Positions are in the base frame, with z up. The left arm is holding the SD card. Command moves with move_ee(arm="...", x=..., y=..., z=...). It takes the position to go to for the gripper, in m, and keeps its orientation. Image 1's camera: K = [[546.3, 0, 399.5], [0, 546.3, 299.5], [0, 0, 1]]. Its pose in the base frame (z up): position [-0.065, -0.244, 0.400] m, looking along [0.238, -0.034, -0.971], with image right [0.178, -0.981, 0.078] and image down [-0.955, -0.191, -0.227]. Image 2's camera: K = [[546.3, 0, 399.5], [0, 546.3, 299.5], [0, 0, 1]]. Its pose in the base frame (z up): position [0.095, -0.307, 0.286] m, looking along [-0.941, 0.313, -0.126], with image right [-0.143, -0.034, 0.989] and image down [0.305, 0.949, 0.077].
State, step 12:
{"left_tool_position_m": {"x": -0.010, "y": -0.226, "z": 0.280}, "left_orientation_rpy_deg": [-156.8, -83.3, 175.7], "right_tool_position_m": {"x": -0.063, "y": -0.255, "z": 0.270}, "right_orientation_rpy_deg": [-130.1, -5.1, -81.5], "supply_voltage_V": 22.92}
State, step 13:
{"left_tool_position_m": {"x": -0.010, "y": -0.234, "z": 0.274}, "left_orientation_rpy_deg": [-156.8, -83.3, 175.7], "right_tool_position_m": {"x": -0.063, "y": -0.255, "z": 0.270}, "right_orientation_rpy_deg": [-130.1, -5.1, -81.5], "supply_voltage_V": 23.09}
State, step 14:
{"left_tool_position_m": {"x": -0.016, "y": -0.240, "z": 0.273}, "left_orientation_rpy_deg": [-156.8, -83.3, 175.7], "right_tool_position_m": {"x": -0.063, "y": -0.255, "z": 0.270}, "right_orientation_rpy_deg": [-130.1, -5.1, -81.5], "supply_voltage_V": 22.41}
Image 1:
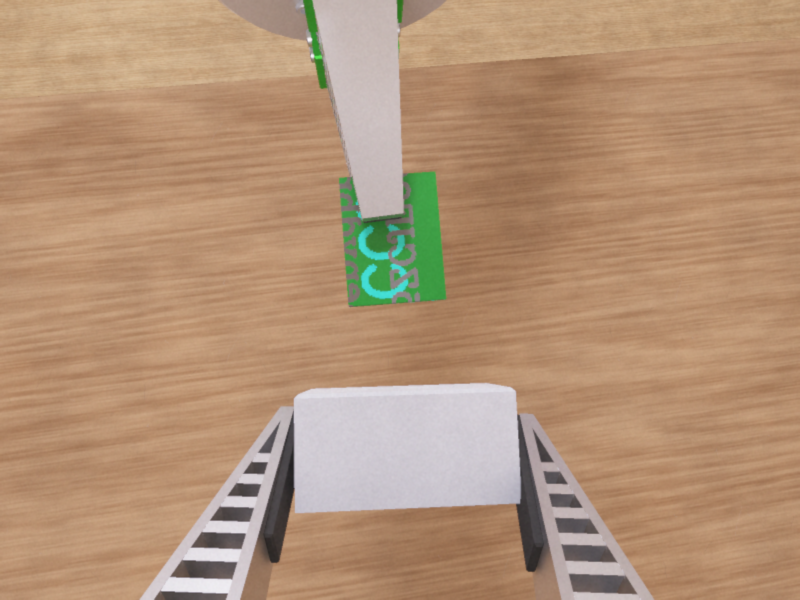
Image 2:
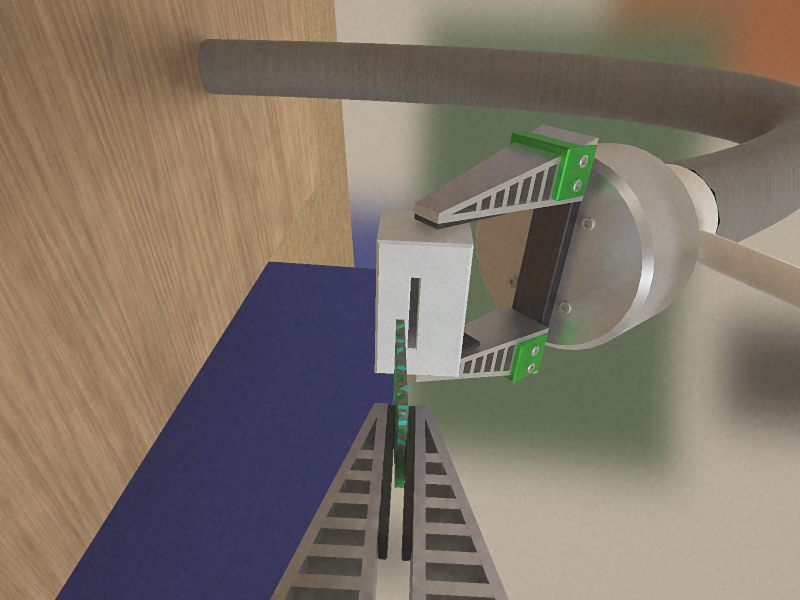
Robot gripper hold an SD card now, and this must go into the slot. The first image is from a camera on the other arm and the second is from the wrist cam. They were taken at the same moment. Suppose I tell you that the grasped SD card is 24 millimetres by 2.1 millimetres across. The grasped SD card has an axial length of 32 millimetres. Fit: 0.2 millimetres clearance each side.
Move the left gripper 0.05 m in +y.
move_ee(arm="left", x=-0.016, y=-0.190, z=0.273)
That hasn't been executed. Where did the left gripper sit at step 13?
{"x": -0.010, "y": -0.234, "z": 0.274}
